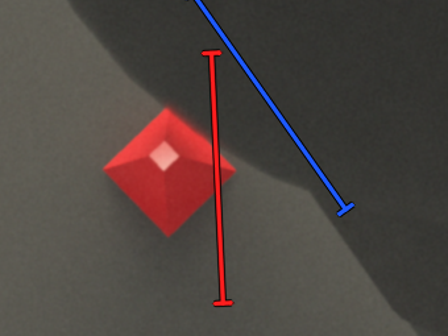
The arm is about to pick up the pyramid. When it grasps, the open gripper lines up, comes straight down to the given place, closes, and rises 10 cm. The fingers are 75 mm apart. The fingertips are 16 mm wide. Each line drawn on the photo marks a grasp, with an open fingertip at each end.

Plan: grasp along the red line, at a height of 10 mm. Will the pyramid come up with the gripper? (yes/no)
no
